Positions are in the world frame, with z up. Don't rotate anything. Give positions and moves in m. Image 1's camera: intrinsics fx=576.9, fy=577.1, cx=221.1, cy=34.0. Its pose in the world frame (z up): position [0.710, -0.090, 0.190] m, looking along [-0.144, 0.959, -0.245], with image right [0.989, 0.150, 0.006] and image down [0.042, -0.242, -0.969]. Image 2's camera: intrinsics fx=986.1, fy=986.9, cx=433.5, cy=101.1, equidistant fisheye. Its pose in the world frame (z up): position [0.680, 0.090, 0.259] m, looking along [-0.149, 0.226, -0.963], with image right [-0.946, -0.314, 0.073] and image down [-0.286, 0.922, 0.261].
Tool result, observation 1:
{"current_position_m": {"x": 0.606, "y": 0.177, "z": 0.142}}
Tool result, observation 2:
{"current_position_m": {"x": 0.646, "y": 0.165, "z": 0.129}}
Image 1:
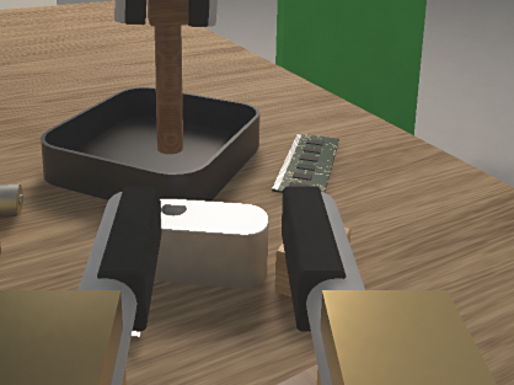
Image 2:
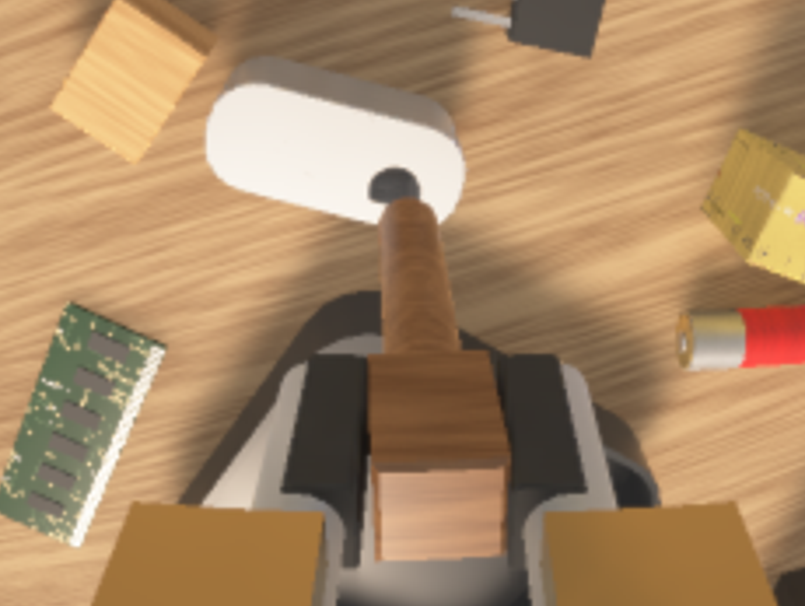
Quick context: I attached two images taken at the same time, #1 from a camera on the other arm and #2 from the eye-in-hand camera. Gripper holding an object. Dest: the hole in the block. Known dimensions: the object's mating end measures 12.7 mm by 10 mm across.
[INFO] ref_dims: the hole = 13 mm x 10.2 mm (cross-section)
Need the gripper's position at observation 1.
{"x": 0.606, "y": 0.177, "z": 0.142}
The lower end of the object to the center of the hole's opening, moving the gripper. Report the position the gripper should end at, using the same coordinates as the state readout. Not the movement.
{"x": 0.646, "y": 0.171, "z": 0.093}
